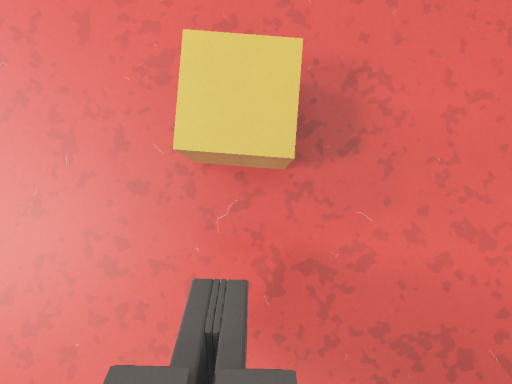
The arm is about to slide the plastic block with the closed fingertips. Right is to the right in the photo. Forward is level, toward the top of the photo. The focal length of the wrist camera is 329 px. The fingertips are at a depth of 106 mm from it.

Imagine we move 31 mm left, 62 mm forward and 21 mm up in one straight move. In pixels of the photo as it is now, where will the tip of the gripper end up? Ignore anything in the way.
[96, 96]

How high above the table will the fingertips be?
53 mm

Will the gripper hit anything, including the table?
No

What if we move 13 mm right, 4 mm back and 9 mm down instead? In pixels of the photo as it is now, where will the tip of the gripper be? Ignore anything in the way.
[262, 309]

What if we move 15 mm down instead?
[226, 293]

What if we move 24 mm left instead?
[148, 306]
